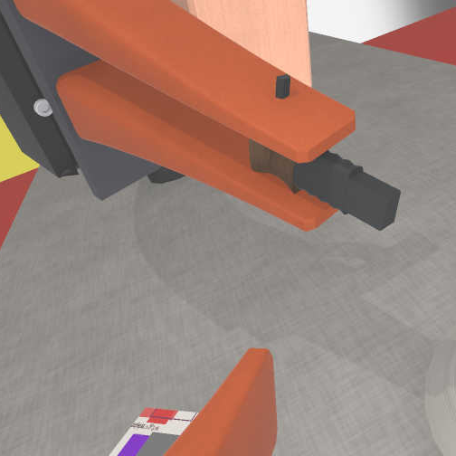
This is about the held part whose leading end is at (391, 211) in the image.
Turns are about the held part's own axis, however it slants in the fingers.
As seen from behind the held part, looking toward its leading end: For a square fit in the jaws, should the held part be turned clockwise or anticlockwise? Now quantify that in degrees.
clockwise, 13 degrees
